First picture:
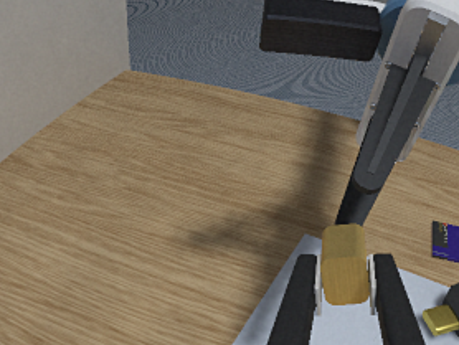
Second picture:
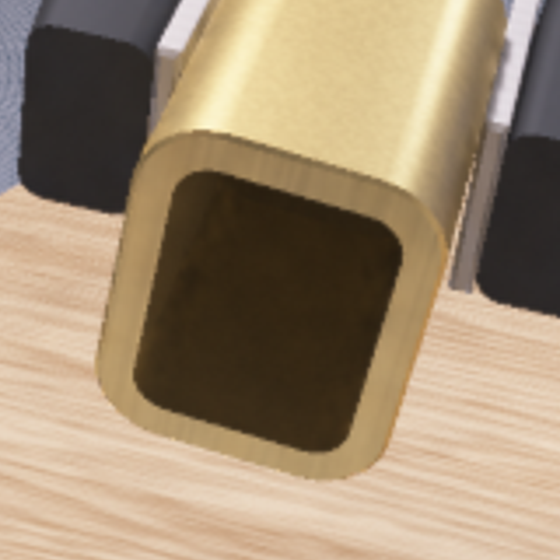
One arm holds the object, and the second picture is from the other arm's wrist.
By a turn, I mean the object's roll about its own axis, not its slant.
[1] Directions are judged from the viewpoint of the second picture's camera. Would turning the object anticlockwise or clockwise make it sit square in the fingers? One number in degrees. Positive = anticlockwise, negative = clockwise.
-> 4.8
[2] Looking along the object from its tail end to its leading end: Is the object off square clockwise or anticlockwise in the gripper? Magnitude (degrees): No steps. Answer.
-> 4.8 deg anticlockwise
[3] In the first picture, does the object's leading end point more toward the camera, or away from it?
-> Away
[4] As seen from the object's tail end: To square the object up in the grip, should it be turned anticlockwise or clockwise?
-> Clockwise
